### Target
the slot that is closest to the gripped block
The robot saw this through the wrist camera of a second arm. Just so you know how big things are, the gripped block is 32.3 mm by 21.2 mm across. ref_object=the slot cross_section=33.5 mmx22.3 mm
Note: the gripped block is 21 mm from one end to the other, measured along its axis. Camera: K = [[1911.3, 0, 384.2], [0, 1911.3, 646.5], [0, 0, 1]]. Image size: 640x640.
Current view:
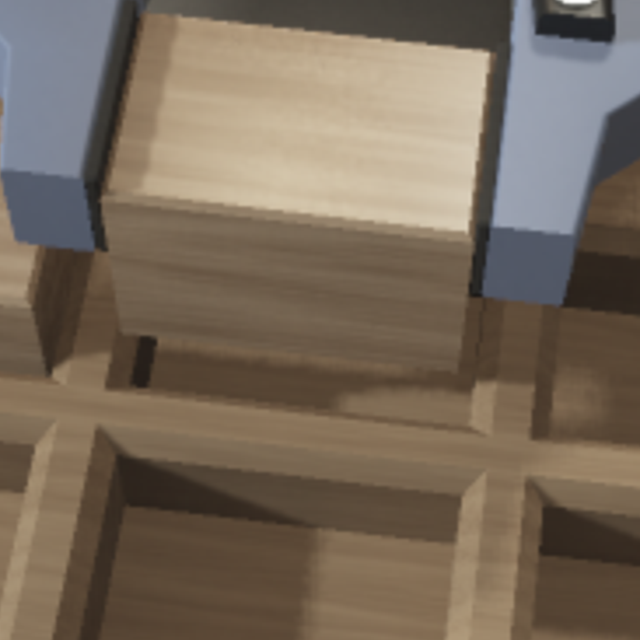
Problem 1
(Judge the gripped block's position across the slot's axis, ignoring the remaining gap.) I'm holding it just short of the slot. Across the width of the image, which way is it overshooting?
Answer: To the left.

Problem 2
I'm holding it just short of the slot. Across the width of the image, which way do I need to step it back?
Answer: To the right.

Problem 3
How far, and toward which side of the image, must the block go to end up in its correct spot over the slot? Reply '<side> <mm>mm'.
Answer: right 1mm

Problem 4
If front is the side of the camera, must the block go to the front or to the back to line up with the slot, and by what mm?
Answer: To the front, 2 mm.

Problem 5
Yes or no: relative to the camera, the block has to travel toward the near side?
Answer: Yes

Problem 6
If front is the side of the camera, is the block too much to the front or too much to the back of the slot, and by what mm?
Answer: Too much to the back, 2 mm.
